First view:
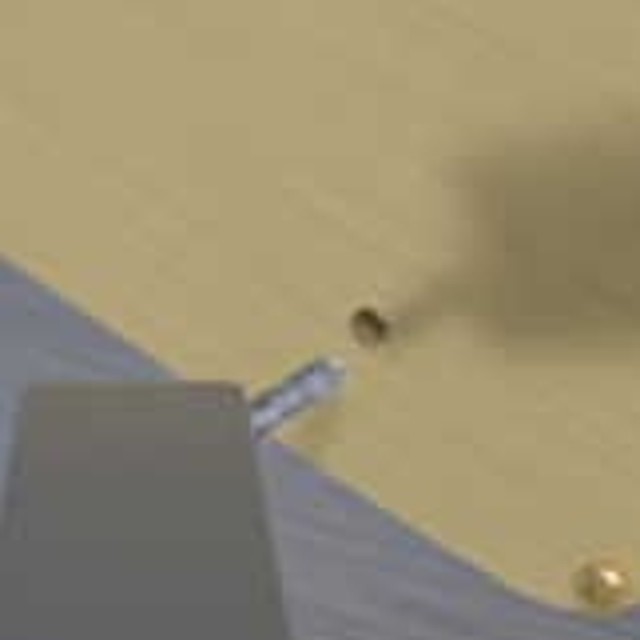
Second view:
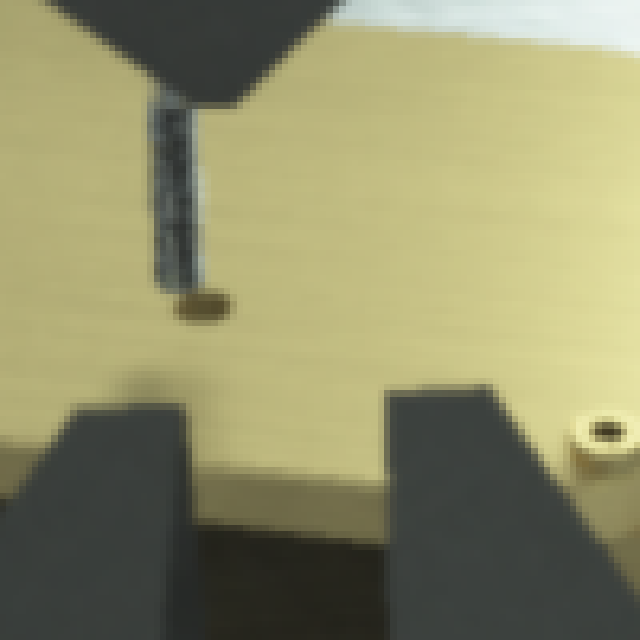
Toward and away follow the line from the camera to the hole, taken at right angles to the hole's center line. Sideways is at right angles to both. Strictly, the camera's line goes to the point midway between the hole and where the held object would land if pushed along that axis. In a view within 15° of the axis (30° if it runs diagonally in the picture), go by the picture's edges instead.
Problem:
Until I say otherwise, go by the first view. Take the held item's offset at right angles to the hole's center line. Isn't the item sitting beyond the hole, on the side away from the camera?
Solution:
Yes
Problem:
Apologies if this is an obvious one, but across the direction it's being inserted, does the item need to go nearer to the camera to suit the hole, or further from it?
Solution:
nearer
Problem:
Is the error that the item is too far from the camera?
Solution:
Yes
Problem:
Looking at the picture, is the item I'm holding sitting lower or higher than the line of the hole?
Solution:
lower
